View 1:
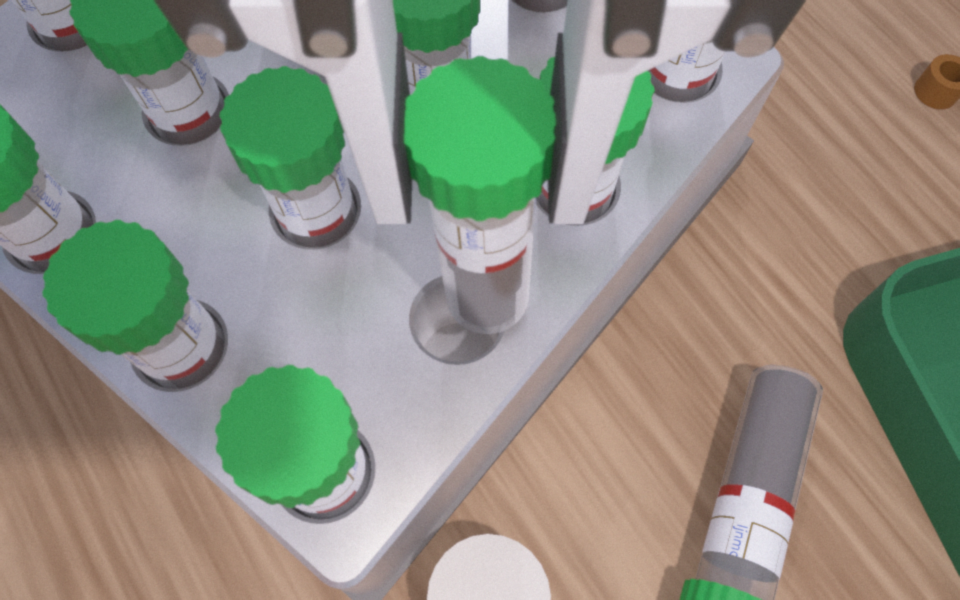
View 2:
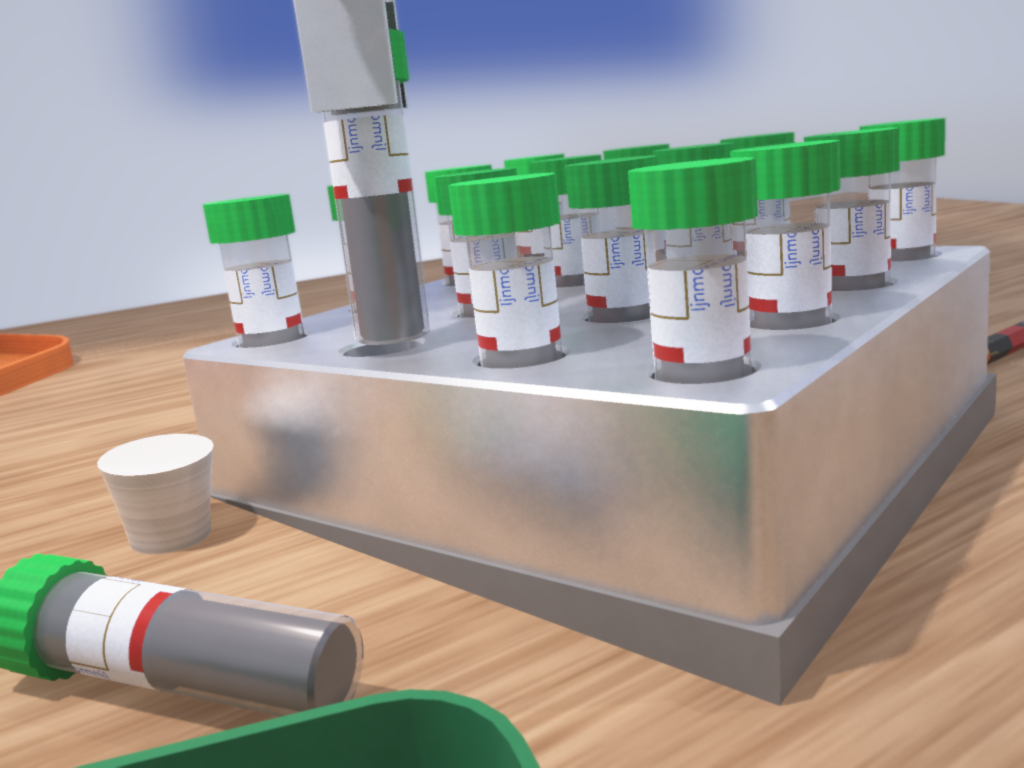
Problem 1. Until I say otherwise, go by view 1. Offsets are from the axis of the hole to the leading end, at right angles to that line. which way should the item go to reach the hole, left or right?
left
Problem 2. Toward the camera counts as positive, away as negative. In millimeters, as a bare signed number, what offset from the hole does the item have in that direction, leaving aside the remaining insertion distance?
-4.4
